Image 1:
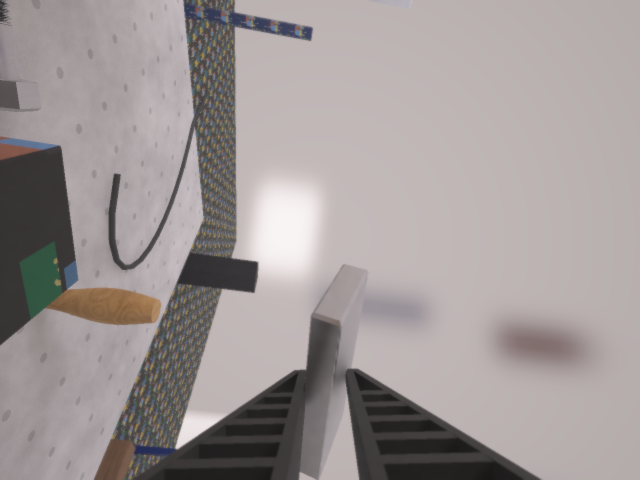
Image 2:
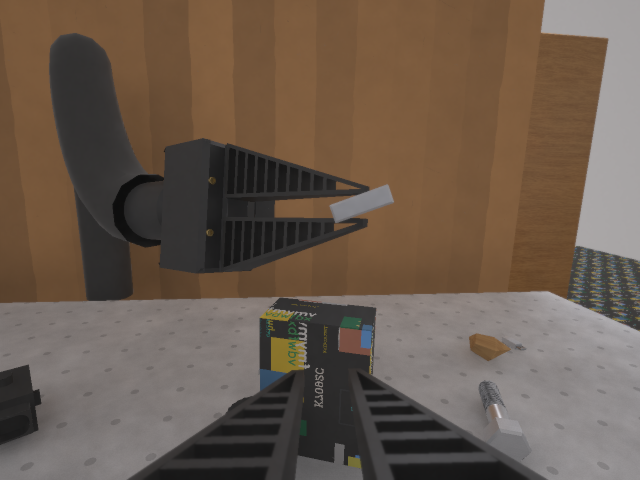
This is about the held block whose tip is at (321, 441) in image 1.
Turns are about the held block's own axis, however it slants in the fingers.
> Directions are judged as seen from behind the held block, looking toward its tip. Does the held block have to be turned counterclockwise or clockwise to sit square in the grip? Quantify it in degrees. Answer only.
counterclockwise, 22°
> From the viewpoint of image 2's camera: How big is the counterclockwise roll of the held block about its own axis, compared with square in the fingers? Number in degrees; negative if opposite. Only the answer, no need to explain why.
22
